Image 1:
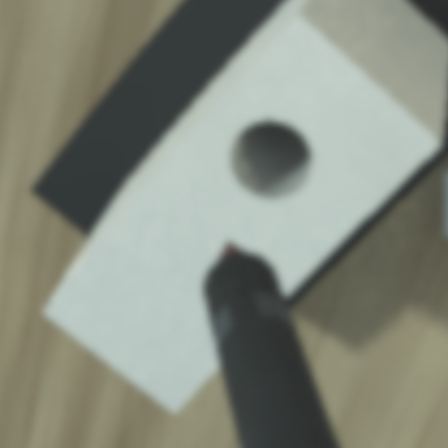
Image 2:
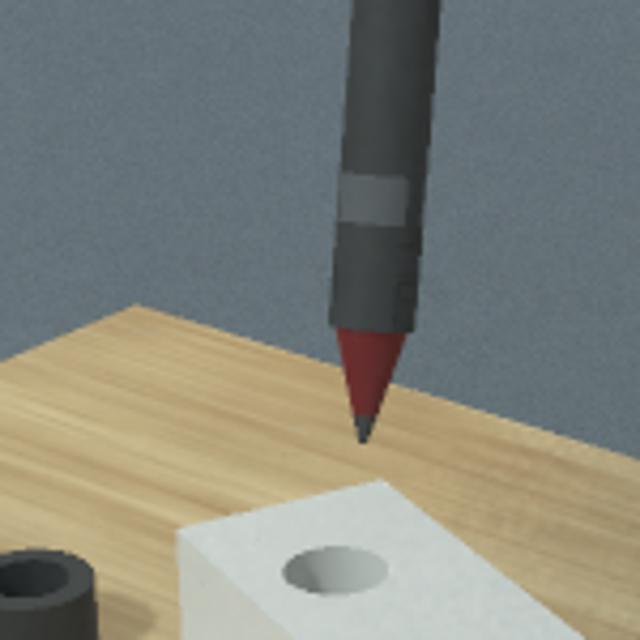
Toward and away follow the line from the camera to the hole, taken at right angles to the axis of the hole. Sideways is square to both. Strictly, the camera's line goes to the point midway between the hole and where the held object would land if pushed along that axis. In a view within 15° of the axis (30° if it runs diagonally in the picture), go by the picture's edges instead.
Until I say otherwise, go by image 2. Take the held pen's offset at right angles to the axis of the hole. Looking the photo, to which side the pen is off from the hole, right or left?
Right
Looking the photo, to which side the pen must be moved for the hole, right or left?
Left
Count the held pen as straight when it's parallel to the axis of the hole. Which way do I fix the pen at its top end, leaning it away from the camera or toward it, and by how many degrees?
Toward the camera, 17°
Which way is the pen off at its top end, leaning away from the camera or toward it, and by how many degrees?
Away from the camera, 17°
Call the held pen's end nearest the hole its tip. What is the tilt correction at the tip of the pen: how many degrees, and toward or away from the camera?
17° away from the camera
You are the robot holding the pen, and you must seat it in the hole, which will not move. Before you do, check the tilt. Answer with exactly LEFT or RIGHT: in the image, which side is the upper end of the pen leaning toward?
RIGHT
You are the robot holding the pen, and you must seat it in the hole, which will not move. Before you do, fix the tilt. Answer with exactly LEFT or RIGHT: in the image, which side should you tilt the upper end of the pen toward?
LEFT
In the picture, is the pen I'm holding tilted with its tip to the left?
Yes
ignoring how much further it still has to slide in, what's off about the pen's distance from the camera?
it's too close
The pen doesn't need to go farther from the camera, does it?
Yes, it does.
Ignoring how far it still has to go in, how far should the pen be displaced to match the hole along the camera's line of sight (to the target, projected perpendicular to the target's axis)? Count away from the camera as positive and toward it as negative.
+4.5 mm
